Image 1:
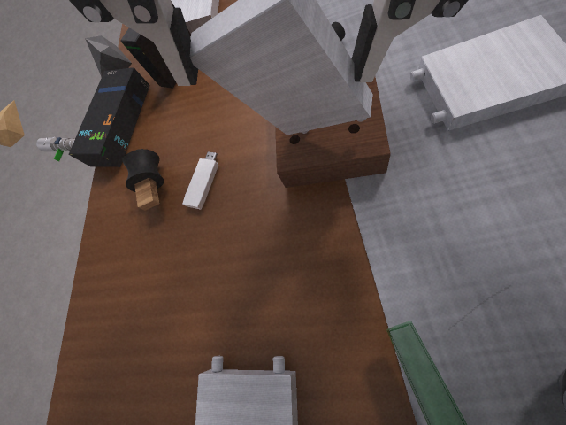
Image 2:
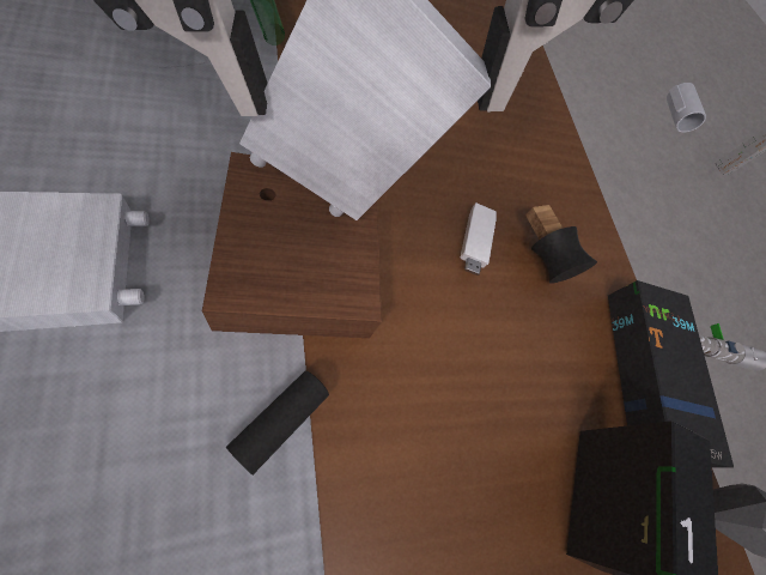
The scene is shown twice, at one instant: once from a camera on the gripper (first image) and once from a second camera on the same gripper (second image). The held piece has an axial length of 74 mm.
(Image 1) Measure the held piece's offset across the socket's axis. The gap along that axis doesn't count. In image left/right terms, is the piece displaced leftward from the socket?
No

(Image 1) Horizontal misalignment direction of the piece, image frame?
right

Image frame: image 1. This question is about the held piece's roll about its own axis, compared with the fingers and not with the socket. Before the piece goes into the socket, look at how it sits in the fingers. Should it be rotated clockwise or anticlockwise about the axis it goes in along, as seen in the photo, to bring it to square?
It should be rotated anticlockwise.

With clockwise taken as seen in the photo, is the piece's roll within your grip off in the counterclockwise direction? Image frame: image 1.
No

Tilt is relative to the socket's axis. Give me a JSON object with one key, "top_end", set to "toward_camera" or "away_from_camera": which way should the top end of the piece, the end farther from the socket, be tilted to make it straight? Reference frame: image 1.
{"top_end": "away_from_camera"}

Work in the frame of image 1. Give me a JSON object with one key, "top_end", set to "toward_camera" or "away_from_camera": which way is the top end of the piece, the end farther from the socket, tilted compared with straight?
{"top_end": "toward_camera"}

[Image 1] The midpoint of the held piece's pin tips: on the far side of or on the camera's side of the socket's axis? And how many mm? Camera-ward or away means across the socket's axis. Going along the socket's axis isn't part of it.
far side, 0.4 mm

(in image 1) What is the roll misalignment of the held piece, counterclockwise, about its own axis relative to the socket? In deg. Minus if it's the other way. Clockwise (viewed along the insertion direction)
-14

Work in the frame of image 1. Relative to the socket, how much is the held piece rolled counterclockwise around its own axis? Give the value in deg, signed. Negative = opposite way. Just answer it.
-14
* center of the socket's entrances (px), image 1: (323, 134)
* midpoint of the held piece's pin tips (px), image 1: (332, 123)
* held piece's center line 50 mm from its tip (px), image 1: (275, 64)
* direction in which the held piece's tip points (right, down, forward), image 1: [0.60, 0.19, 0.78]
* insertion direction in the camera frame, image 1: [0.25, 0.31, 0.92]
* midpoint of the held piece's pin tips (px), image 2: (297, 188)
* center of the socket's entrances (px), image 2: (310, 200)
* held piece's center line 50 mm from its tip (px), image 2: (371, 85)
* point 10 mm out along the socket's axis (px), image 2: (312, 184)
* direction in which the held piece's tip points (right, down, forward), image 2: [-0.60, 0.40, 0.69]
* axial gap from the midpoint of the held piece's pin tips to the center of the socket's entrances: 7.1 mm
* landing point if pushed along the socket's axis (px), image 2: (296, 199)
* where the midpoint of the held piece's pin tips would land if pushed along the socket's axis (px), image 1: (333, 131)
